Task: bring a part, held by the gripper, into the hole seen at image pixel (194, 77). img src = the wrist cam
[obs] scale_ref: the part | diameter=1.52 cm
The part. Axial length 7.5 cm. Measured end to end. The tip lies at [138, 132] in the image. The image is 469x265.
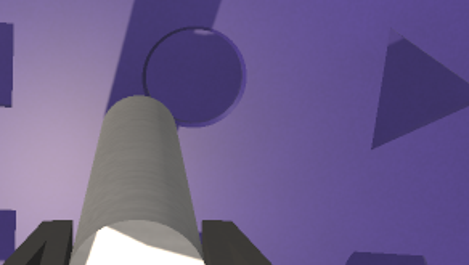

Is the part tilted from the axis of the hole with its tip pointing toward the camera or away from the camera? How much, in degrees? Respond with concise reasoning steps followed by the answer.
Tip at [138, 132]
50 mm back along its center line: [137, 213]
If it were straight, that would be at [139, 241]
The difference has a component of 28.1 px toward the camera
At about 6.7 px/mm, that's 28.1 / 6.7 = 4.2 mm
Its rear end leans asin(4.2 / 50) = 5° that way, so its tip points away from the camera
So: Away, 5°
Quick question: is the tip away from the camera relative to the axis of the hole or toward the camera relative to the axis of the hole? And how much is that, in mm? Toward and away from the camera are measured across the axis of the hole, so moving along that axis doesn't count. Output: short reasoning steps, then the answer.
Tip at [138, 132], hole at [194, 77]
Gap along the axis ≈ 2.0 mm
Pushed straight in, it lands at [138, 129]
Its miss has a component of 43.8 px away from the camera
Scale that way ≈ 4.79 px/mm
Offset = 43.8 / 4.79 = 9.1 mm
So: Away, 9.1 mm
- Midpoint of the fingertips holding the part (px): [137, 247]
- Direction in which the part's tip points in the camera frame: [0.00, -0.19, 0.98]
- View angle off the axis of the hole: 14°
